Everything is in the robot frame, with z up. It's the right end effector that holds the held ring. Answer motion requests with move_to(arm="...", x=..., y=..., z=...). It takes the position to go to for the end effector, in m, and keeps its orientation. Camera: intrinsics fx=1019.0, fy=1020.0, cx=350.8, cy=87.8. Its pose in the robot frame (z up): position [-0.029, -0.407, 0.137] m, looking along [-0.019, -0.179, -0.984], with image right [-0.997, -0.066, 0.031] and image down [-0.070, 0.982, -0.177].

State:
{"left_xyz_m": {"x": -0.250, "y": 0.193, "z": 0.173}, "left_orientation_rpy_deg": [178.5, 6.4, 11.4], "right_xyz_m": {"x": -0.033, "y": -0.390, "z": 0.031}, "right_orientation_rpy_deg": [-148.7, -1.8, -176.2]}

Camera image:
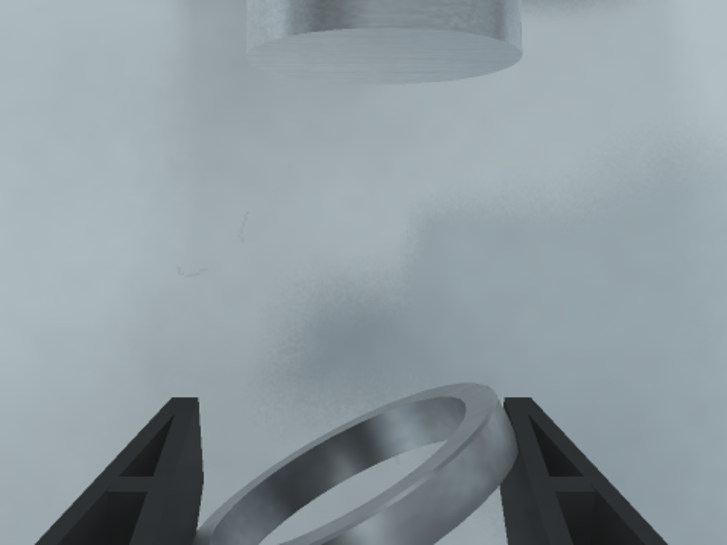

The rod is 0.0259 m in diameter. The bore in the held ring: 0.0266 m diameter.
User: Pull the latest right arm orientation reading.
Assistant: [-148.7, -1.8, -176.2]
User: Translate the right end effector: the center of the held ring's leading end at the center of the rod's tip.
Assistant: move_to(arm="right", x=-0.035, y=-0.428, z=0.037)
